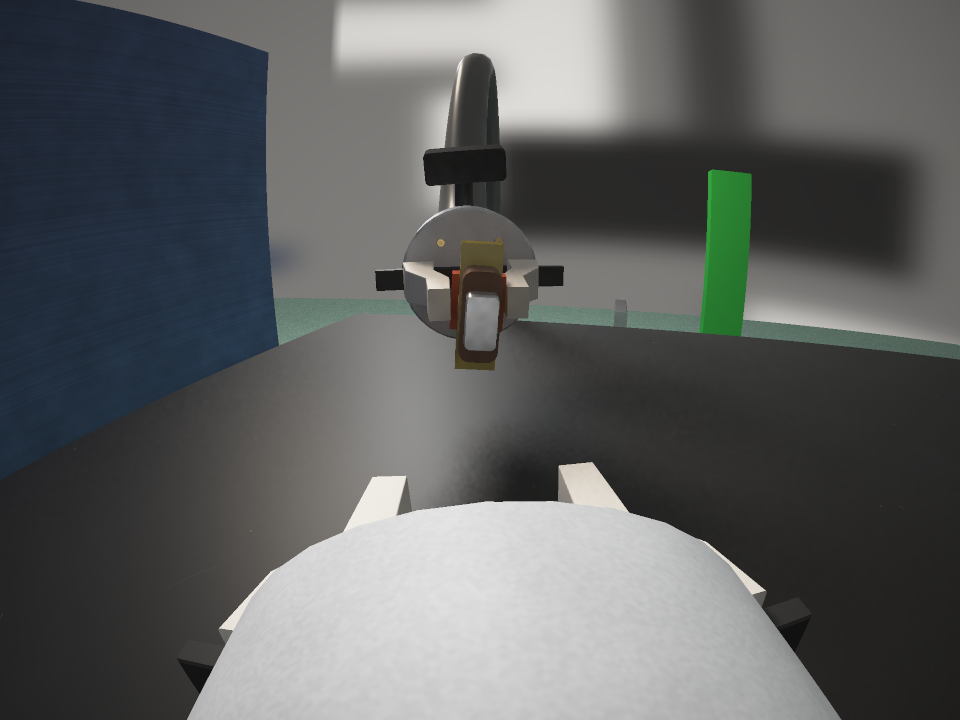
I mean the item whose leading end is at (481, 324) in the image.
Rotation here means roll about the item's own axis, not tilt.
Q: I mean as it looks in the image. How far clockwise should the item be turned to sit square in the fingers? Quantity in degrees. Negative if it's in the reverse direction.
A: -4

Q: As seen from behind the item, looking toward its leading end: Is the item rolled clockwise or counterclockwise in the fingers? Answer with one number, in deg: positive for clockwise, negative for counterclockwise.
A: -4
